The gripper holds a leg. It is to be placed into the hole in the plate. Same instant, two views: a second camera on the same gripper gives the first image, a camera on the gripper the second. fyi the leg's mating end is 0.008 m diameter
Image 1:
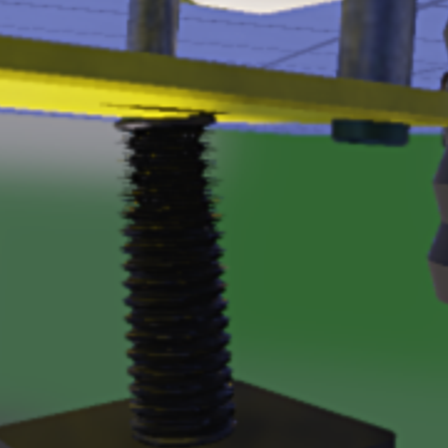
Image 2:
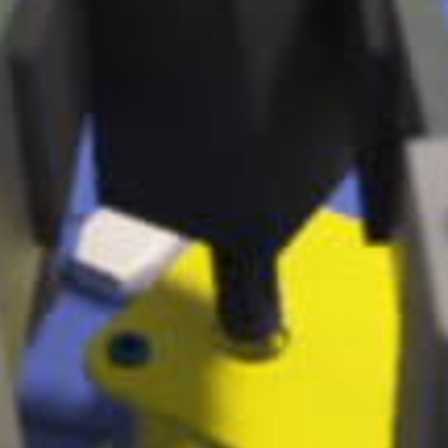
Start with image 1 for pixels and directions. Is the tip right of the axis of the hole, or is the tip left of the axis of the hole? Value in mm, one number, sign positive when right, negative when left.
0.1
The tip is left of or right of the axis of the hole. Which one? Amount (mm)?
0.1 mm right
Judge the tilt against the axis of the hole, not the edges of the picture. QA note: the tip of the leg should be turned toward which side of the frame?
Right
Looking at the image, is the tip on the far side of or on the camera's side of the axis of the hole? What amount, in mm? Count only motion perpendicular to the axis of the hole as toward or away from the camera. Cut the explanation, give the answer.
1.8 mm to the far side
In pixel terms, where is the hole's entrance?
(164, 109)
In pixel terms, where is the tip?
(165, 118)
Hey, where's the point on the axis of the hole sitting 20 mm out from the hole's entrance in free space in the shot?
(144, 388)
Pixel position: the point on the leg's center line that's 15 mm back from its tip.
(177, 321)
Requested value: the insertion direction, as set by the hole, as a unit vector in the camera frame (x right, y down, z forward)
[0.07, -1.00, 0.00]
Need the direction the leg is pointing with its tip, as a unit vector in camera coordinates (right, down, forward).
[-0.06, -1.00, 0.00]
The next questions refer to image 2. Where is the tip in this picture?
(250, 322)
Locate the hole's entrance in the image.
(251, 336)
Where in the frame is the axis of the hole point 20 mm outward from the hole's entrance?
(259, 211)
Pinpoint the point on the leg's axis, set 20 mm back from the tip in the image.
(236, 197)
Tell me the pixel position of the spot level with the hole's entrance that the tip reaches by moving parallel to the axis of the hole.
(250, 325)
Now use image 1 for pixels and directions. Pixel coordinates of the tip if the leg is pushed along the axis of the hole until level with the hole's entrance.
(165, 110)
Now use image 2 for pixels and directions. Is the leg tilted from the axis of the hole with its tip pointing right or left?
right
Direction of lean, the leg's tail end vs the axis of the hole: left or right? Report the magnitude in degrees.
7.4° left
